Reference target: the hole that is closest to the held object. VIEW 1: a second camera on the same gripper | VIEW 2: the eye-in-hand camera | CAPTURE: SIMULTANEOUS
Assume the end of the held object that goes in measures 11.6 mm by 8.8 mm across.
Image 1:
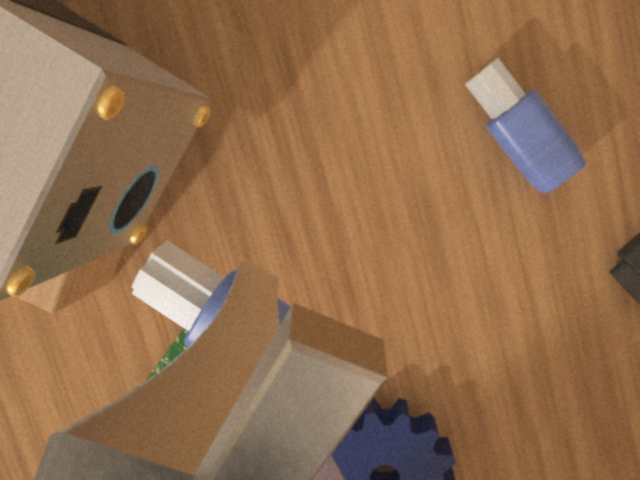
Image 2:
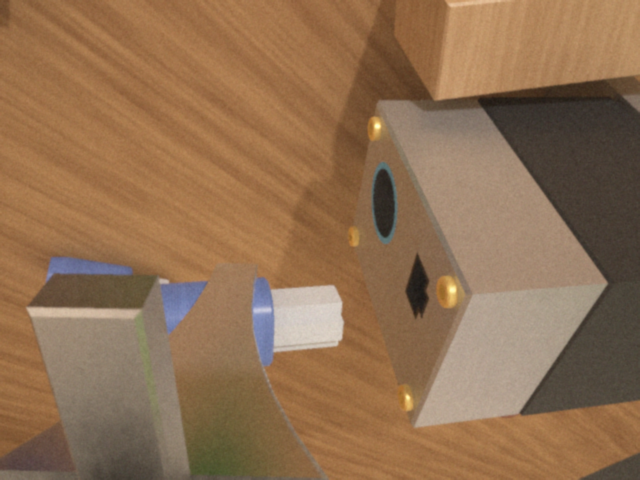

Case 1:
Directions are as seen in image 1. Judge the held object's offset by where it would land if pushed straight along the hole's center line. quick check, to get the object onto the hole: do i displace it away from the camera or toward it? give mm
away from the camera, 5.8 mm
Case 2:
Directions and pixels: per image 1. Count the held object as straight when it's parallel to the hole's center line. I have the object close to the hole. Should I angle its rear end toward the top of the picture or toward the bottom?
Top
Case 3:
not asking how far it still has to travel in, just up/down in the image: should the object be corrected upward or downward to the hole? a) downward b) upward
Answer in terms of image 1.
b
